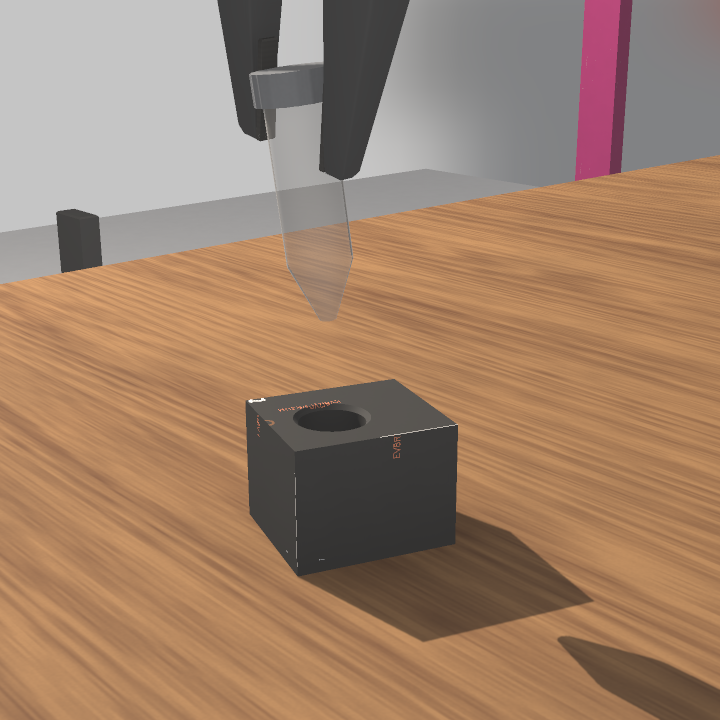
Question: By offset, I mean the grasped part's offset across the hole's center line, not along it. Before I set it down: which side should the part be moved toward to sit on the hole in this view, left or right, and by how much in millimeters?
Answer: Right, 0.6 millimeters
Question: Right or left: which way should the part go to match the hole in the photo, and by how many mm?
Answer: Right, 0.6 mm
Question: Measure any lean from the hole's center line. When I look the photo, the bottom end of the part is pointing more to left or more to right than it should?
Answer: right
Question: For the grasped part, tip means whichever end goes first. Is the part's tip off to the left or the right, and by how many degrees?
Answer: The right, 7°
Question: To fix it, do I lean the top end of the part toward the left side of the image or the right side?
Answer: Right side
